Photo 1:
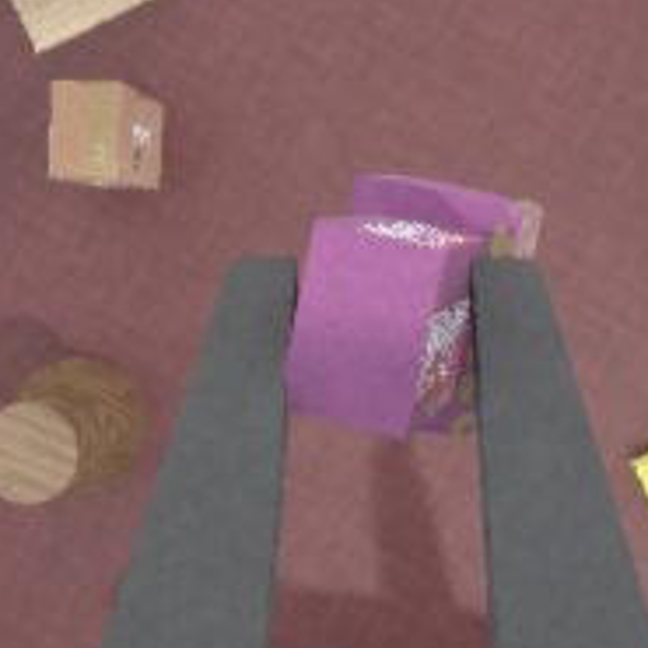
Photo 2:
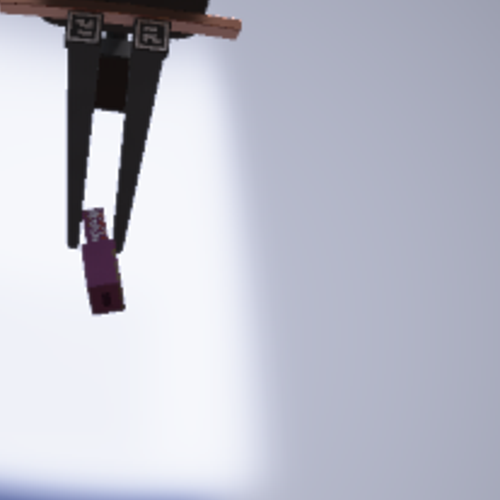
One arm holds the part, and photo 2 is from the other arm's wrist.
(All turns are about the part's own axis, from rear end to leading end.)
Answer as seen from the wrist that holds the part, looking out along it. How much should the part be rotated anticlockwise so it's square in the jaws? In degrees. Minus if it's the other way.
12

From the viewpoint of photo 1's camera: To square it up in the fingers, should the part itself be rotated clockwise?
No

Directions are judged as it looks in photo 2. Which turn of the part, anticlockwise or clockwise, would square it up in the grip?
Clockwise

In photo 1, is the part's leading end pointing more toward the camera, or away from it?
Away
